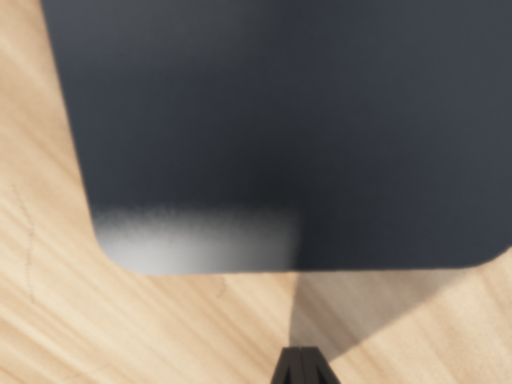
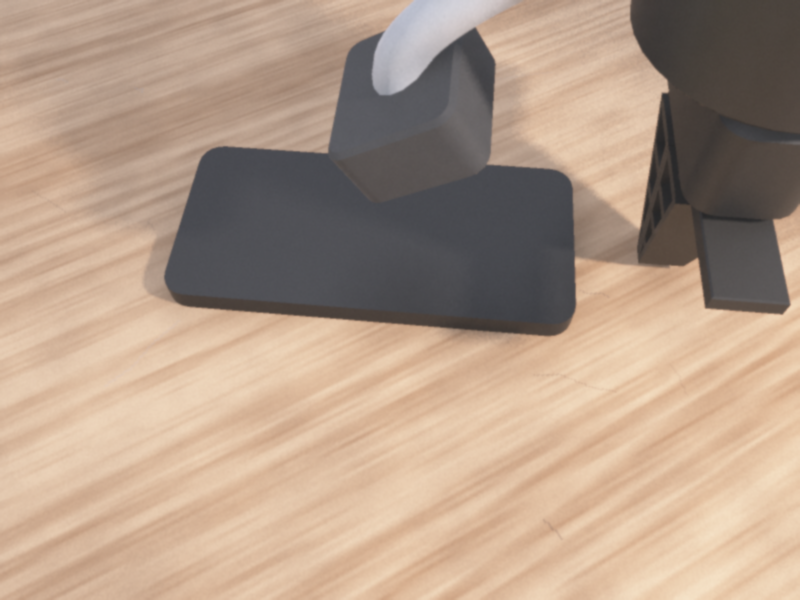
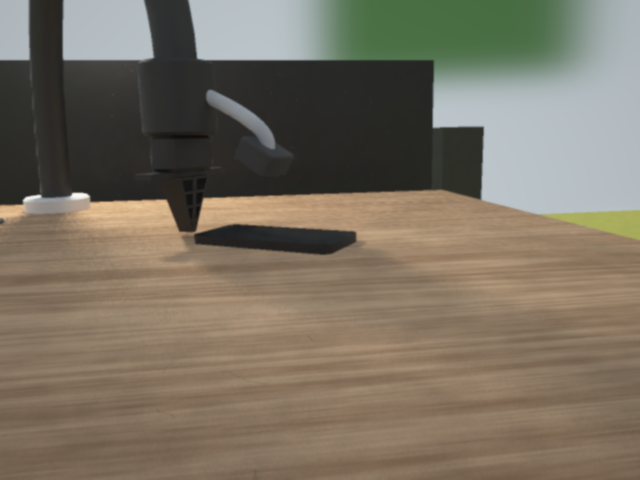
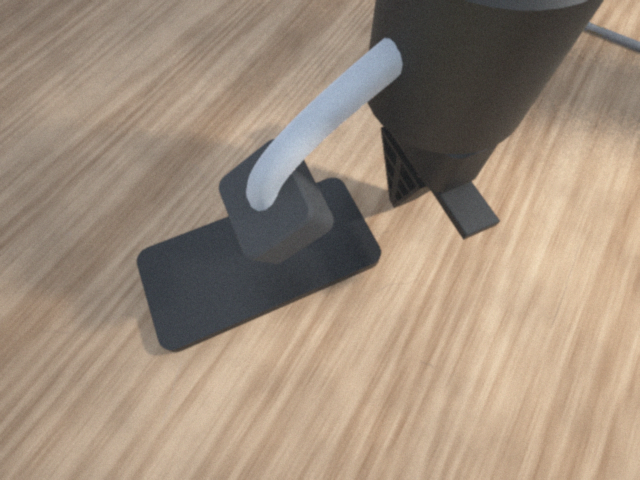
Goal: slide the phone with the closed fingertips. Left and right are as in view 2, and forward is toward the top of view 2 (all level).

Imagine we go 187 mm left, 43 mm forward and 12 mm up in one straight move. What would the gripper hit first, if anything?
The phone
